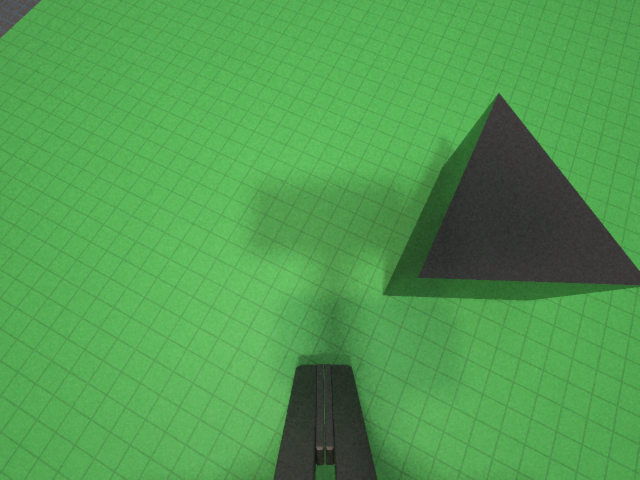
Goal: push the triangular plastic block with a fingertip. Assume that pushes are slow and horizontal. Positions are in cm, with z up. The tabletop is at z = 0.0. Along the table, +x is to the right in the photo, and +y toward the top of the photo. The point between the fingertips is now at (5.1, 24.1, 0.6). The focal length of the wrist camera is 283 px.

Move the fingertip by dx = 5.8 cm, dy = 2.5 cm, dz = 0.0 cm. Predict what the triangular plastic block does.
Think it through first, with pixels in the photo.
The push goes from (323, 370) to (486, 294).
In the photo, it goes mostly right.
The center of mass is at (477, 234). Projected to the push's height, it's at (456, 246).
The push's line passes below the center of mass.
Pushing right, below the center of mass, turns it counterclockwise.
Answer: It slides, and turns counterclockwise by about 10° (seen from above).

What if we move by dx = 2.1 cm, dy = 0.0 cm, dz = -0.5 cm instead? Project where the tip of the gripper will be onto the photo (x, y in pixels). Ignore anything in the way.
(384, 368)
